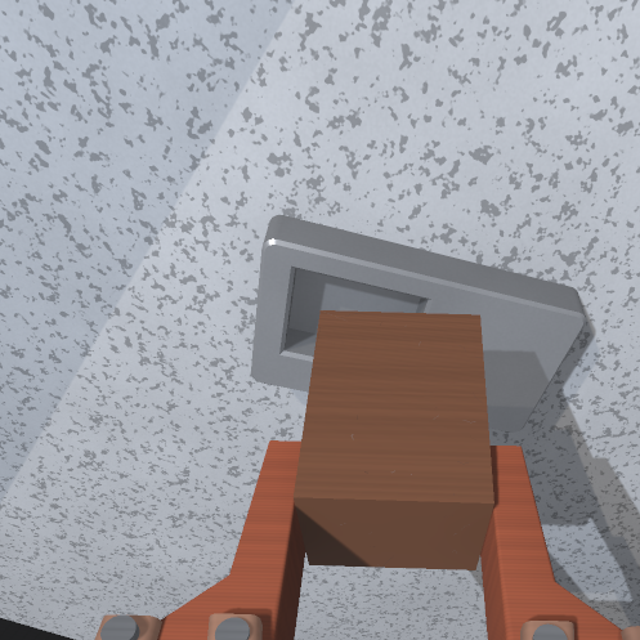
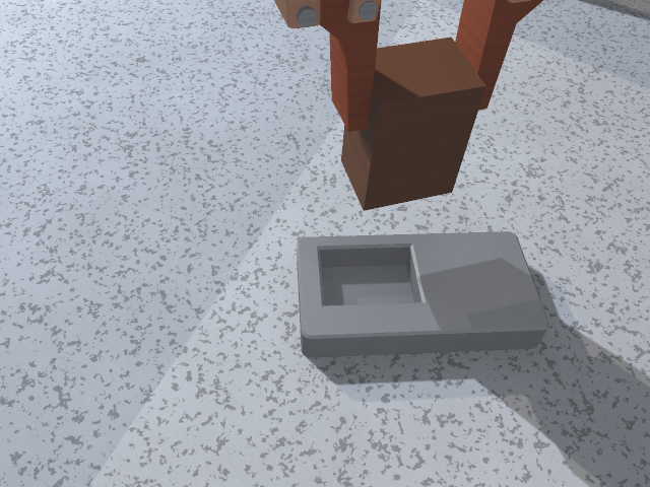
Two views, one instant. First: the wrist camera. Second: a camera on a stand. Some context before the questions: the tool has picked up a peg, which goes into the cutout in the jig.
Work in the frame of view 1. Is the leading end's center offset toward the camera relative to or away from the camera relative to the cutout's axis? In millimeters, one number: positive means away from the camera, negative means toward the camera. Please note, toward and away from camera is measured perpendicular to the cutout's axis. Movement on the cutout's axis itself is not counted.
-16
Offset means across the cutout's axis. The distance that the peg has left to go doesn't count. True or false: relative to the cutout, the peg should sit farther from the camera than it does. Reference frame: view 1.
True
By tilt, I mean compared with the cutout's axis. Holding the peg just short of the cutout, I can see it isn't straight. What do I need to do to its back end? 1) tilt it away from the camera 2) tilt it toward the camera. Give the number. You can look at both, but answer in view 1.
2
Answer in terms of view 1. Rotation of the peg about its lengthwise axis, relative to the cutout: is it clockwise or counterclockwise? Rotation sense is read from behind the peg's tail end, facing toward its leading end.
Counterclockwise
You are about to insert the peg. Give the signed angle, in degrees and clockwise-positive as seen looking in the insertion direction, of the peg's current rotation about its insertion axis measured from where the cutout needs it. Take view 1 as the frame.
-13°
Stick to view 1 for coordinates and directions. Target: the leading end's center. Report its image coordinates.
(399, 356)
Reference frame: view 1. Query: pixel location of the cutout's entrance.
(352, 328)
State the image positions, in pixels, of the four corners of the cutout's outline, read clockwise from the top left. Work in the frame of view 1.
(294, 270), (428, 301), (402, 377), (283, 352)
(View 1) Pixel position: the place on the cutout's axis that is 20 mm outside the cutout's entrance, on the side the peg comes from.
(347, 378)
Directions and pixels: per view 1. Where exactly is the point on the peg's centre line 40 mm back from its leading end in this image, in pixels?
(393, 514)
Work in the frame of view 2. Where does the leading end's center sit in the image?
(395, 176)
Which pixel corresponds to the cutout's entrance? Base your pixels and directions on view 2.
(369, 273)
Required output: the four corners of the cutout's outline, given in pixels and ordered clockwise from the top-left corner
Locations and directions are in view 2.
(319, 247), (410, 245), (422, 300), (324, 304)
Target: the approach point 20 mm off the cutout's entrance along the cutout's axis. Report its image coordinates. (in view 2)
(374, 235)
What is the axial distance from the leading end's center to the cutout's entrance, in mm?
30 mm
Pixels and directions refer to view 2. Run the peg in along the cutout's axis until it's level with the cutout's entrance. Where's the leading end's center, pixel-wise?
(386, 236)
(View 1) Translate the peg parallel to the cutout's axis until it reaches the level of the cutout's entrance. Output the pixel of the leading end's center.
(400, 277)
